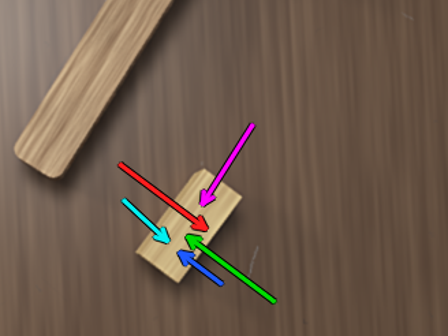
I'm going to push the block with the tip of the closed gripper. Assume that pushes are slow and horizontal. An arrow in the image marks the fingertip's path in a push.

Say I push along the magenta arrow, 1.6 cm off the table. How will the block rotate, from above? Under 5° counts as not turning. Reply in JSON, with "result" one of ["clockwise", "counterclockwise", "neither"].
{"result": "neither"}
